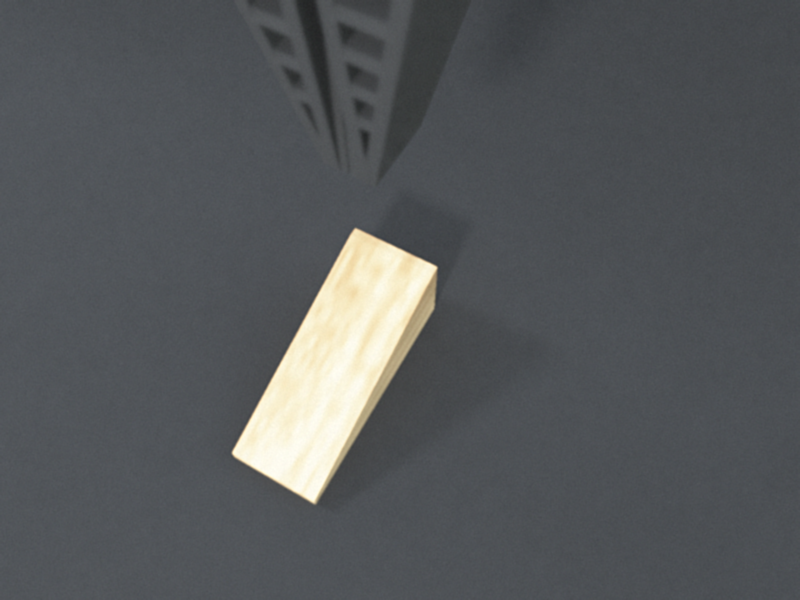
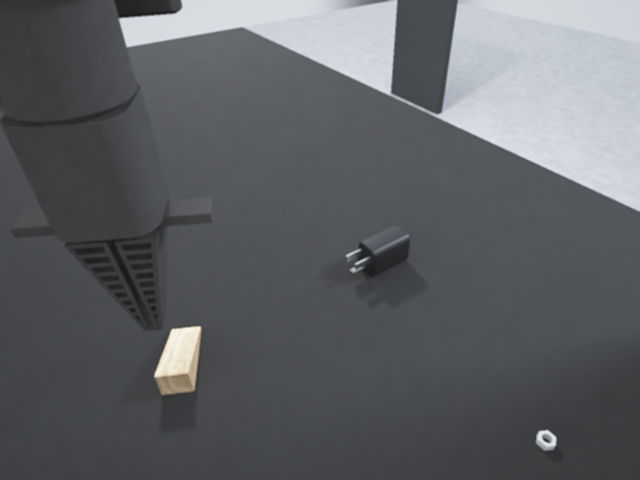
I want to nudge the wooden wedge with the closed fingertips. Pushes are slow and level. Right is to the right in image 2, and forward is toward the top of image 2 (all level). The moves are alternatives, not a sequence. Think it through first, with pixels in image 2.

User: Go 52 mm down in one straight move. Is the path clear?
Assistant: Path of the gripper's tip: [155, 321] to [174, 371]
Height above the table: 66 mm to 14 mm
After 46 mm, a finger hits the wooden wedge at [168, 375].
Answer: No

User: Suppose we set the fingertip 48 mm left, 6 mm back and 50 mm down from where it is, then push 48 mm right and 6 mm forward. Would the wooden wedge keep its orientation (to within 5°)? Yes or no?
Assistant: Center of mass: [179, 361]
Path: [101, 377] to [173, 369]
Looking along the push, its line passes 13 mm right of the center of mass.
Pushing on the right turns it counterclockwise.
Answer: No

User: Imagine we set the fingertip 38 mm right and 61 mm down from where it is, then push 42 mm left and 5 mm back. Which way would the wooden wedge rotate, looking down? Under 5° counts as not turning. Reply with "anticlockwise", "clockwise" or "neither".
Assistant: Center of mass: [179, 361]
Path: [230, 378] to [169, 385]
Looking along the push, its line passes 18 mm left of the center of mass.
Pushing on the left turns it clockwise.
Answer: clockwise

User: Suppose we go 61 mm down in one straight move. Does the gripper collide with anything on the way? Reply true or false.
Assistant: Path of the gripper's tip: [155, 321] to [177, 379]
Height above the table: 66 mm to 5 mm
After 46 mm, a finger hits the wooden wedge at [168, 375].
Answer: true

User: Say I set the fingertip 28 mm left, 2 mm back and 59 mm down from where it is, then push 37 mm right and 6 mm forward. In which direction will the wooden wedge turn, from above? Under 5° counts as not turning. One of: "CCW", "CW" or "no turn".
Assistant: Center of mass: [179, 361]
Path: [136, 381] to [190, 373]
Looking along the push, its line passes 11 mm right of the center of mass.
Pushing on the right turns it counterclockwise.
Answer: CCW

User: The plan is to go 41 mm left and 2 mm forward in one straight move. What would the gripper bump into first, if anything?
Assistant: Path of the gripper's tip: [155, 321] to [92, 319]
Height above the table: 66 mm to 66 mm
Nothing is in the way.
Answer: Nothing
